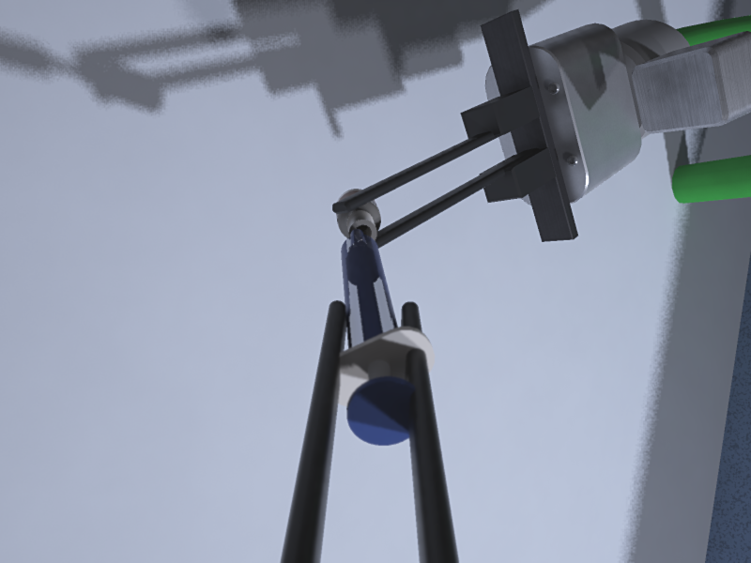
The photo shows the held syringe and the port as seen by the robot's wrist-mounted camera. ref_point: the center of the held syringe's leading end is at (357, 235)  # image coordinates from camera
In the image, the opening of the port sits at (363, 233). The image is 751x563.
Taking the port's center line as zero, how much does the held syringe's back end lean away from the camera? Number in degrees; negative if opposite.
4
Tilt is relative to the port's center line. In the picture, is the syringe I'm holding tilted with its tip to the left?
No
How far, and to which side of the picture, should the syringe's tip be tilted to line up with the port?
2° to the left
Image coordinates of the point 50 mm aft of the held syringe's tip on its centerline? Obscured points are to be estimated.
(367, 296)
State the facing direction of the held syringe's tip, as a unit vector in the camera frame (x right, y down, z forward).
[-0.08, -0.40, 0.91]
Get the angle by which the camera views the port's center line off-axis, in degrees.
15°
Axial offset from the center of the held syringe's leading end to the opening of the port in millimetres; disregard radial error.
2.3 mm
